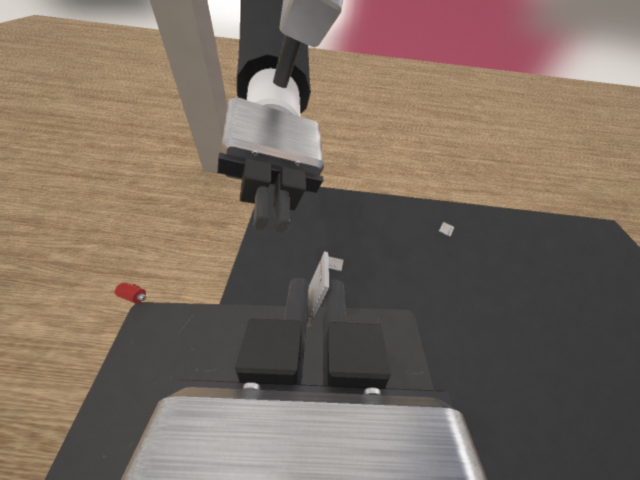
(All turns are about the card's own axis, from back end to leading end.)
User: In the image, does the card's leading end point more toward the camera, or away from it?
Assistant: Away

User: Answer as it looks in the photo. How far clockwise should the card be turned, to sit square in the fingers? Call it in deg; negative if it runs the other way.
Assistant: -19

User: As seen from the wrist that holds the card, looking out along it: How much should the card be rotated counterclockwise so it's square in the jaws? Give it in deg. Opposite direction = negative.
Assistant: +19

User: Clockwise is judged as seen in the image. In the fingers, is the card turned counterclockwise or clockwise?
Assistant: Clockwise

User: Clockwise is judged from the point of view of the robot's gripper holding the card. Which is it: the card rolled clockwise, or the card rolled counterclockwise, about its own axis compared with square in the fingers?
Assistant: Clockwise
